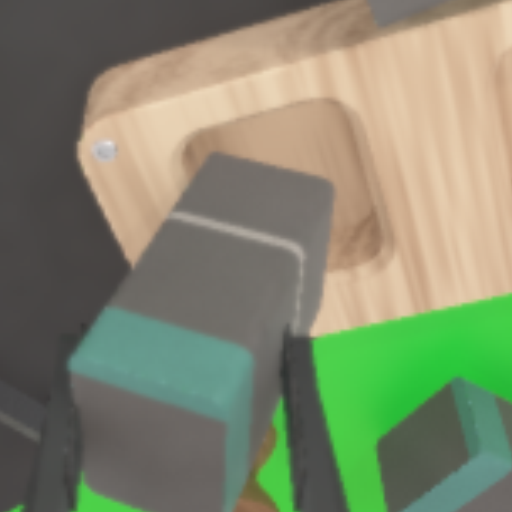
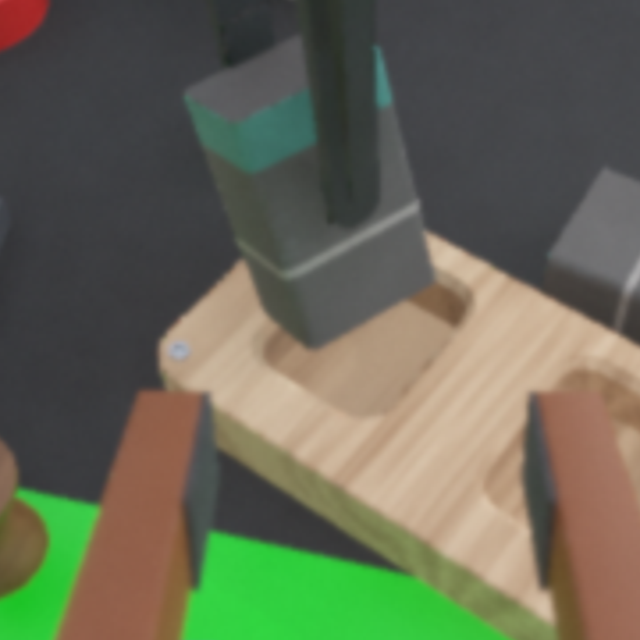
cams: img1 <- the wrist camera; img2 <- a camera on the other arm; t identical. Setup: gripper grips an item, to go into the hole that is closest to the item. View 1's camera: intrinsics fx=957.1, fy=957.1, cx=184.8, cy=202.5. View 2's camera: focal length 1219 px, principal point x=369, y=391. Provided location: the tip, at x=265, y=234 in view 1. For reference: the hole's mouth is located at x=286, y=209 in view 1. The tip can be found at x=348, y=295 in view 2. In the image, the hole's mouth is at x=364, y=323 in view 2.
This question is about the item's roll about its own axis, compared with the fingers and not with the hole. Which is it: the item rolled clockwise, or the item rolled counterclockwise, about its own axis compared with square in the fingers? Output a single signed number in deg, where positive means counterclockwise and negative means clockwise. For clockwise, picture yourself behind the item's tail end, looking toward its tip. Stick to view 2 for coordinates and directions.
0.2
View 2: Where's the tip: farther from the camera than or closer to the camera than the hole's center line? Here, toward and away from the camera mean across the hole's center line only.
farther
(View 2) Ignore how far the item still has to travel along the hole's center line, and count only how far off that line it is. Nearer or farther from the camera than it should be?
farther
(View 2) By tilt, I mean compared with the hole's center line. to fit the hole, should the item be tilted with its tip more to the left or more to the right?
left
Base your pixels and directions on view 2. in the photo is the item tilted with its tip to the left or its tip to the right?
right
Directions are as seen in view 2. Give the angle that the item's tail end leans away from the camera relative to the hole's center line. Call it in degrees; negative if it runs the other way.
17.8
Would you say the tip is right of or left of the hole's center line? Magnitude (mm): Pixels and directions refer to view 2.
left, 3.0 mm
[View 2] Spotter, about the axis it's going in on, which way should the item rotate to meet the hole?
Counterclockwise
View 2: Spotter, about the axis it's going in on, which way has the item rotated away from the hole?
Clockwise
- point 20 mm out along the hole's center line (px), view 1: x=294, y=286
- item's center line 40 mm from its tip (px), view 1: x=173, y=405
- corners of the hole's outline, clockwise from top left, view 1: x=171, y=146, x=344, y=99, x=391, y=265, x=237, y=301
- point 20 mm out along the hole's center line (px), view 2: x=362, y=259
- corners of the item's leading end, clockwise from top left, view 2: x=258, y=309, x=382, y=241, x=441, y=279, x=311, y=354
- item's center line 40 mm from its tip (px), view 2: x=293, y=114
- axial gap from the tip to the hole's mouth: 5.9 mm
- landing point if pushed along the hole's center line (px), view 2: x=349, y=313
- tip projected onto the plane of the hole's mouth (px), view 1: x=264, y=213
